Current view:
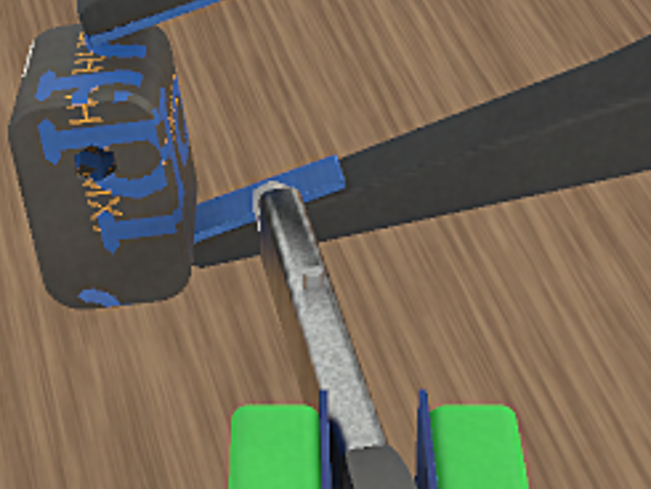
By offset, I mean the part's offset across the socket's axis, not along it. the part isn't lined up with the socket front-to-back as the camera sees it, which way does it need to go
forward, toward the camera

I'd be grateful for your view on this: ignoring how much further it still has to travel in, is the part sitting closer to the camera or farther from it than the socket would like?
farther

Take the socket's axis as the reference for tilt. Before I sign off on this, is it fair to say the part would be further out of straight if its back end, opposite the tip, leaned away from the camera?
No

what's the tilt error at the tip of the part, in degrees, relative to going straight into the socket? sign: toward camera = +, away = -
-2°

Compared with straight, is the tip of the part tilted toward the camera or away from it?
The tip is tilted 2° away from the camera.

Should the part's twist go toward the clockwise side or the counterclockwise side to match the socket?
counterclockwise

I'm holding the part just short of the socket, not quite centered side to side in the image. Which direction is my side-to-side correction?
Leftward.

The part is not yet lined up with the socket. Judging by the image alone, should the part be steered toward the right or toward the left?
Toward the left

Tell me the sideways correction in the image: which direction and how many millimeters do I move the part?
Left, 19.4 mm

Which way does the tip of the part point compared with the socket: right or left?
Left

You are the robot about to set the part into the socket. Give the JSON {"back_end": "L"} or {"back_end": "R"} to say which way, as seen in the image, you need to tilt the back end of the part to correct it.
{"back_end": "L"}
